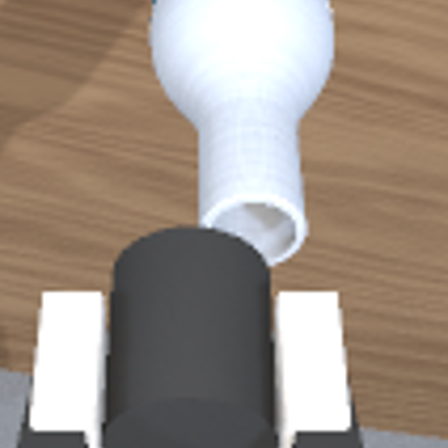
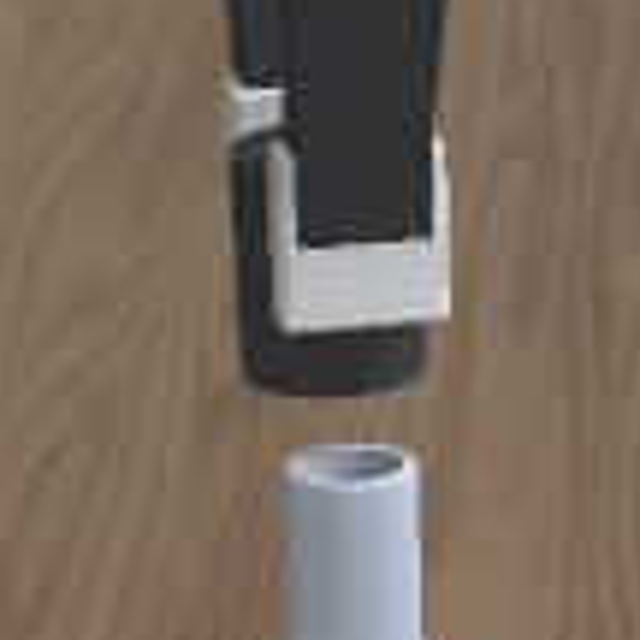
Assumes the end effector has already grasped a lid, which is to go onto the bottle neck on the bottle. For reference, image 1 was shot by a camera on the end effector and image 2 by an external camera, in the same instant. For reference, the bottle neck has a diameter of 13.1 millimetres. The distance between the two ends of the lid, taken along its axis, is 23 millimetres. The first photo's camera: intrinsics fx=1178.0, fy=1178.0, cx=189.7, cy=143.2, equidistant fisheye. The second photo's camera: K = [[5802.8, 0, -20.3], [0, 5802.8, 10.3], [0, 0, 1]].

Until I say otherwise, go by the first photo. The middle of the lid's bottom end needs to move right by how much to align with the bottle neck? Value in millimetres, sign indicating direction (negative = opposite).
7.6
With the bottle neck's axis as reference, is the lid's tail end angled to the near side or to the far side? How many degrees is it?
2 degrees to the far side
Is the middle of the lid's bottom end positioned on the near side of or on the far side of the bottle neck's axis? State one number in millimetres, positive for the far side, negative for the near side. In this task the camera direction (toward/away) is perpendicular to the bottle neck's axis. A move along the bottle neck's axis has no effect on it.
-0.5
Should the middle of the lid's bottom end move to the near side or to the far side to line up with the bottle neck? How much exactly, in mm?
0.5 mm to the far side
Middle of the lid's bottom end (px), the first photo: (191, 277)
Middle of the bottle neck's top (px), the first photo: (253, 233)
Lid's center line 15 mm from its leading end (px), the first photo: (190, 382)
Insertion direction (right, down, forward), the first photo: [0.00, -0.67, 0.74]
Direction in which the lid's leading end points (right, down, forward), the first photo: [0.01, -0.69, 0.72]
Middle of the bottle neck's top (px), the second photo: (350, 463)
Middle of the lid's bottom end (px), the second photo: (335, 369)
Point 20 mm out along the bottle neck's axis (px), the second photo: (344, 270)
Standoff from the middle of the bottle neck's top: 7.3 mm
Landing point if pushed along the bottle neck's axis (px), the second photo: (337, 439)
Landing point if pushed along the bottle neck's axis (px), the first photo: (191, 232)
